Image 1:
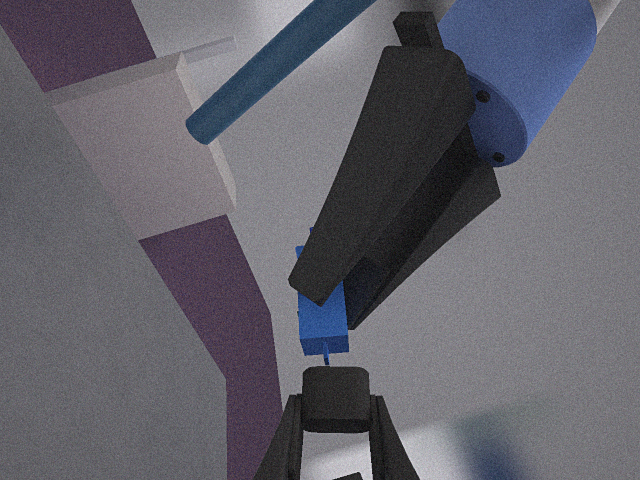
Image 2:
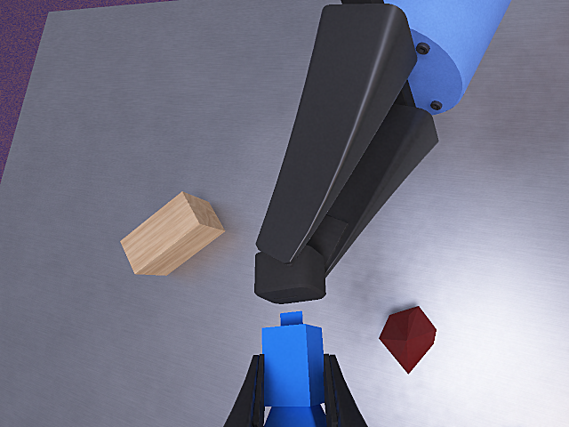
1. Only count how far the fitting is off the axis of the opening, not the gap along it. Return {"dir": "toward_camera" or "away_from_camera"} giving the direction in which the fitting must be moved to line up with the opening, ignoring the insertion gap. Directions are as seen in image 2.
{"dir": "toward_camera"}

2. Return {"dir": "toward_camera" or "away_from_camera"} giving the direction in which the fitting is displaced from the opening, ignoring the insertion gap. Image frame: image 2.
{"dir": "away_from_camera"}

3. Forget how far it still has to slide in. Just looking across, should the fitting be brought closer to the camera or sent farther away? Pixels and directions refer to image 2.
closer

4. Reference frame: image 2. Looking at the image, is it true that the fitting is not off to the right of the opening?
No

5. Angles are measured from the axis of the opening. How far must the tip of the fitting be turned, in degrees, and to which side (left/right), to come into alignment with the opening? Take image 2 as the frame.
2 degrees, right

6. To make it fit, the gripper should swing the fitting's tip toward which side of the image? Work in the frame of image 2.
Right

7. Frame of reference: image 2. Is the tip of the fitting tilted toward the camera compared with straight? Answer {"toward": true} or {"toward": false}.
{"toward": true}

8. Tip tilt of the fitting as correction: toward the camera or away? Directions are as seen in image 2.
As correction, the tip should be tilted 4° away from the camera.
